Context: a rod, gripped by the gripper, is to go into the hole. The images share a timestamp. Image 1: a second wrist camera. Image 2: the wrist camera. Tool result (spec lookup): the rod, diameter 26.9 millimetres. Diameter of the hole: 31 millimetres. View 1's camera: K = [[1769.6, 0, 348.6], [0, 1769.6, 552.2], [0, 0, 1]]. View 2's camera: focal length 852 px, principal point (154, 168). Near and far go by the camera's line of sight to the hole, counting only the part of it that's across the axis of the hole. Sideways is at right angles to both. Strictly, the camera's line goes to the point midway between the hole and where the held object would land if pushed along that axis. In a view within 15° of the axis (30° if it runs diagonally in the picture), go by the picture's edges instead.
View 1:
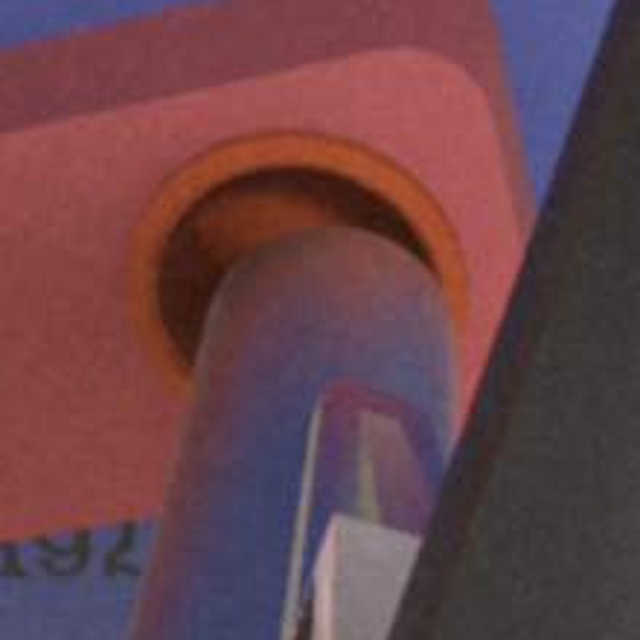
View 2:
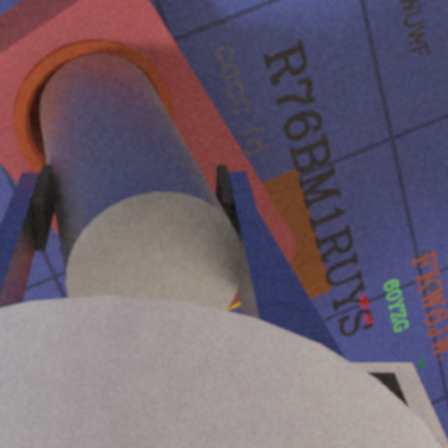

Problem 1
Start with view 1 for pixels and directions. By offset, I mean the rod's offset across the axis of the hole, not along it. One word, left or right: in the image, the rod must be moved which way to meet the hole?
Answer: left
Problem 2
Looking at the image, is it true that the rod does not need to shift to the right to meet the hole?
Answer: Yes
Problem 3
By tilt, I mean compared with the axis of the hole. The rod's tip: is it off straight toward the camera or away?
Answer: Away, by 3°.
